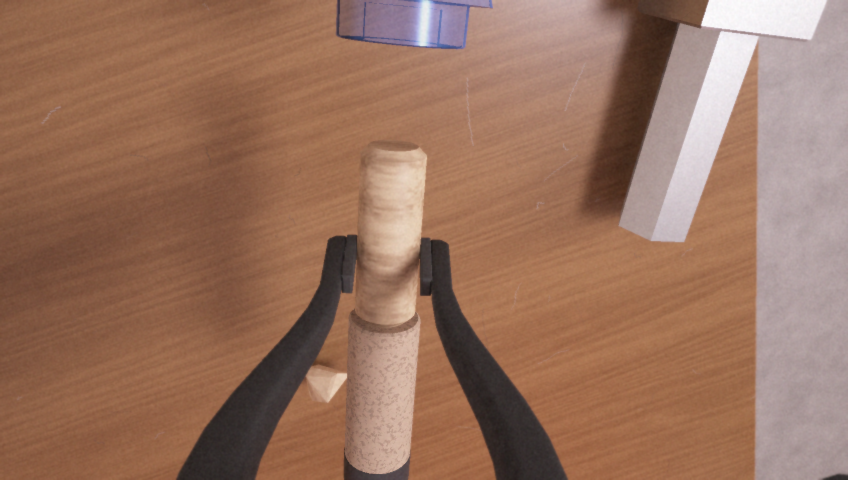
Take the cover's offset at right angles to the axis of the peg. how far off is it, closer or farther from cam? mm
closer, 7 mm
